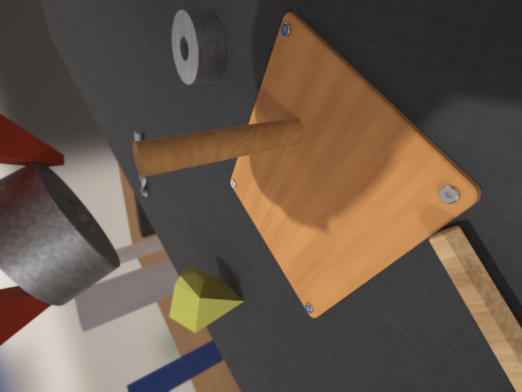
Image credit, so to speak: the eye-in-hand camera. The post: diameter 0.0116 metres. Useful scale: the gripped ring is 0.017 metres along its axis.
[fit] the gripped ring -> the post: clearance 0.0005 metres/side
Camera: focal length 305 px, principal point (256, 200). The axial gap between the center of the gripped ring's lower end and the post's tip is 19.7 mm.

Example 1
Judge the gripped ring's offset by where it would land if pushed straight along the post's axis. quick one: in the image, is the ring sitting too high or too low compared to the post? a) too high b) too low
b
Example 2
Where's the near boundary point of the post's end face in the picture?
(141, 157)
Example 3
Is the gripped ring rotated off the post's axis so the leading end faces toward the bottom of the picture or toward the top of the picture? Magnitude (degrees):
20 deg up
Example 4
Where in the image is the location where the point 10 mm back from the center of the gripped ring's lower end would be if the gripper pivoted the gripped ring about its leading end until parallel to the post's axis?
(42, 224)
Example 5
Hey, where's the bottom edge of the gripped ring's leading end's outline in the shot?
(120, 264)
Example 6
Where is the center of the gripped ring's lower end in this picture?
(81, 215)
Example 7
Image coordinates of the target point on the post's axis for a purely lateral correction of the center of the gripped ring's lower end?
(68, 171)
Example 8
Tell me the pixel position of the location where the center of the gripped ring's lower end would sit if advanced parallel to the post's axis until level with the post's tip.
(148, 199)
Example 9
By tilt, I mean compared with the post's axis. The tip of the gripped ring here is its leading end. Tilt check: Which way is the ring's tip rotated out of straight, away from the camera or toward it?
The tip is rotated 8° toward the camera.
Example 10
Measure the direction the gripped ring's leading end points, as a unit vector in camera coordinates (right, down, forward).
[0.77, -0.56, 0.31]
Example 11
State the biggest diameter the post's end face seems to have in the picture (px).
36
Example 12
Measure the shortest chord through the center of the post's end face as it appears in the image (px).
7
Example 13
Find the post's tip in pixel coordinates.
(138, 159)
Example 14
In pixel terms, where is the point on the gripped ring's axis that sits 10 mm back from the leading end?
(49, 235)
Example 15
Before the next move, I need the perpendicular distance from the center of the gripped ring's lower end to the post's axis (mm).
13.2
